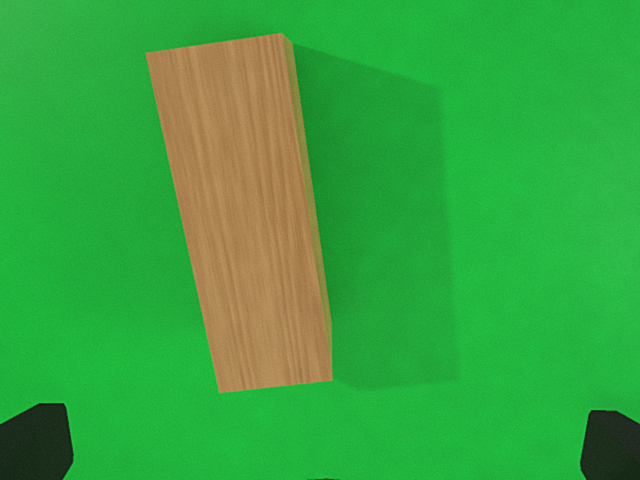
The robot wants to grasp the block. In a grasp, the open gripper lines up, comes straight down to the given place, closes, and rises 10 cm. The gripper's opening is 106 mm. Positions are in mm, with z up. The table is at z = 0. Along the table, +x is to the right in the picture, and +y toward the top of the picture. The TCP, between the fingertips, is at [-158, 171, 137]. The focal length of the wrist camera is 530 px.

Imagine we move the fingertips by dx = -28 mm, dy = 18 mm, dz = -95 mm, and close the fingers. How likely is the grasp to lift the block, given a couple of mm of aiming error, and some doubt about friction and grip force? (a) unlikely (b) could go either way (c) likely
c

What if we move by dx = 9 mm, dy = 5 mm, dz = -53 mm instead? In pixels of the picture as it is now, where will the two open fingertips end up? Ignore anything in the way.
[181, 304] and [535, 308]
